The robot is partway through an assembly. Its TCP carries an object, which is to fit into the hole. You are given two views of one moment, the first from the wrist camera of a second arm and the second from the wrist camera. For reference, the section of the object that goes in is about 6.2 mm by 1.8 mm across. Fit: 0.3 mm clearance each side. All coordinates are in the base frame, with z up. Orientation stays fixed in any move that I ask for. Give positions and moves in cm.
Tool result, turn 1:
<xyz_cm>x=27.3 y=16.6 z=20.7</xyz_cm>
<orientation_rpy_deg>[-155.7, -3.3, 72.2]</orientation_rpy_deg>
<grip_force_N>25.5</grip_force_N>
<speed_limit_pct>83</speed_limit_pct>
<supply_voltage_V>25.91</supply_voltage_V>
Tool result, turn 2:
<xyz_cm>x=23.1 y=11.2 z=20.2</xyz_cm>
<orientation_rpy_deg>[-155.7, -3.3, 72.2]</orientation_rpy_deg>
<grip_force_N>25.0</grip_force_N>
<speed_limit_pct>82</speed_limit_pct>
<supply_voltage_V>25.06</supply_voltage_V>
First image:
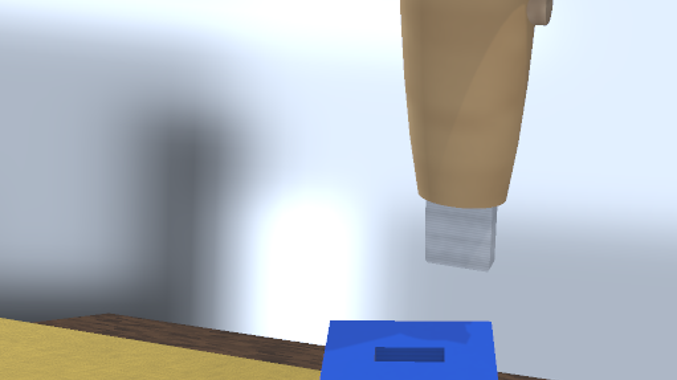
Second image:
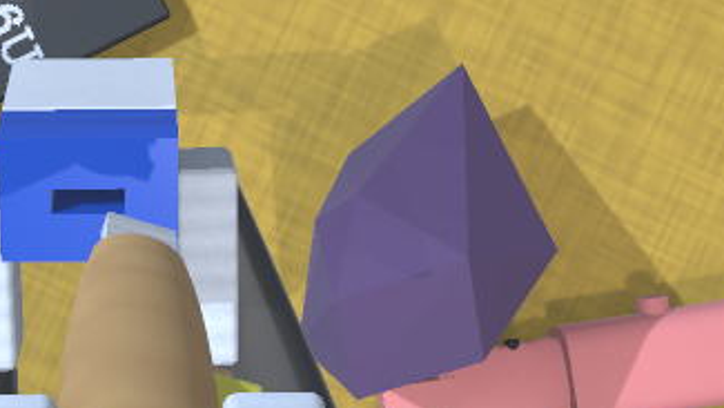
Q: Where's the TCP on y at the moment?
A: 11.2
